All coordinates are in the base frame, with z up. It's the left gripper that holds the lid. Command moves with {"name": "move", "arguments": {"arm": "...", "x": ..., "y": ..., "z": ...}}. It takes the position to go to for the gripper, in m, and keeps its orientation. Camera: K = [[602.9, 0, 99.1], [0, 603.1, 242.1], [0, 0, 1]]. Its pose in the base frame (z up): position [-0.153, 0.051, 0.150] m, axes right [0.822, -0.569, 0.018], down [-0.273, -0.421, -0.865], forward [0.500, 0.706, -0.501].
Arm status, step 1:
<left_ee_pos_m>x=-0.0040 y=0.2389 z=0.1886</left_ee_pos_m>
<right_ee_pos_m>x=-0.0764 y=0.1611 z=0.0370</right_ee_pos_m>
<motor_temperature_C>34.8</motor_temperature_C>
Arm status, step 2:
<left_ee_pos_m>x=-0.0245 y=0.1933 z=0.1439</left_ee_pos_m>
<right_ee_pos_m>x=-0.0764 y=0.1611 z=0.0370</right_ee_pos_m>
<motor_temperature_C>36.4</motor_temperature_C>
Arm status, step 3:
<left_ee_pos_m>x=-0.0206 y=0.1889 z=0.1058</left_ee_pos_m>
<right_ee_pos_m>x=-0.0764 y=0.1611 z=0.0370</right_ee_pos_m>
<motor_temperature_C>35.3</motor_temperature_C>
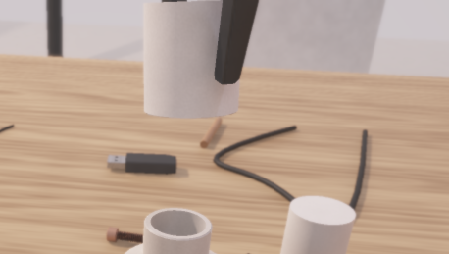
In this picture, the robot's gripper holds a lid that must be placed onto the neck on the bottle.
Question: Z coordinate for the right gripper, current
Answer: 0.0370 m
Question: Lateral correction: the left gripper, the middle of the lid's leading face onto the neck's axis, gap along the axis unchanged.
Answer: {"name": "move", "arguments": {"arm": "left", "x": -0.0259, "y": 0.1842, "z": 0.1058}}
